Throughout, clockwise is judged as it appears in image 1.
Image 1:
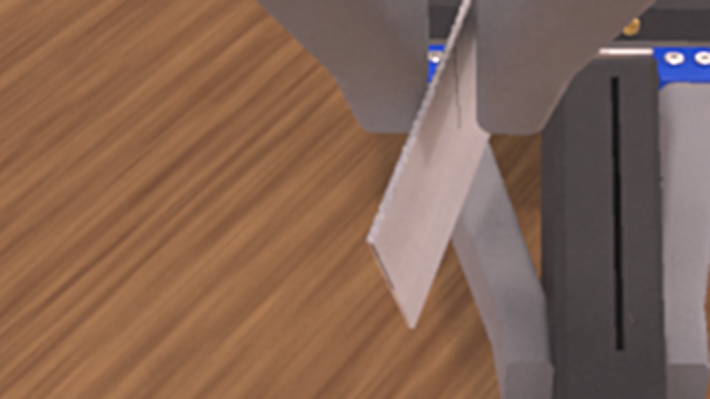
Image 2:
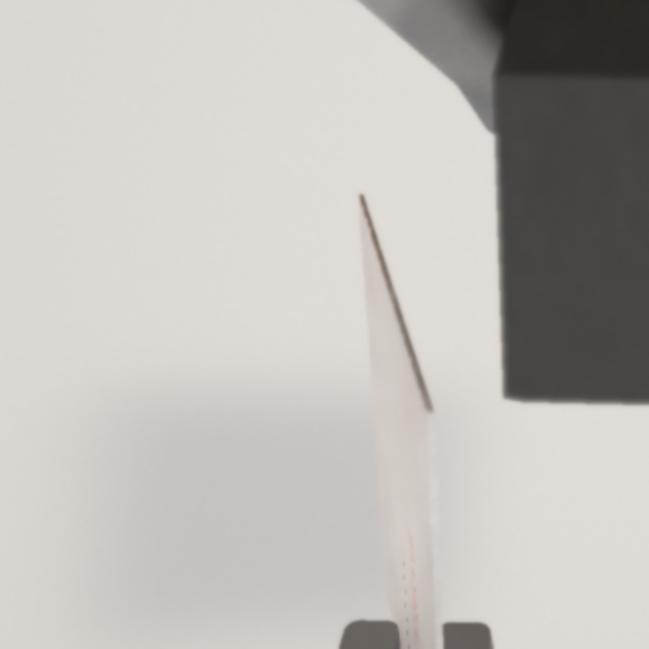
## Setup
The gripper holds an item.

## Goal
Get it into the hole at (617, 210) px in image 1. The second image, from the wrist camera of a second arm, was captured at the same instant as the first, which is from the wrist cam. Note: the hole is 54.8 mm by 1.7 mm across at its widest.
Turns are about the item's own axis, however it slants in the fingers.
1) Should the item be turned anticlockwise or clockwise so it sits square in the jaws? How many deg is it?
anticlockwise, 20°
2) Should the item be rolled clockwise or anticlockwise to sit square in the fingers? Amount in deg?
anticlockwise, 20°
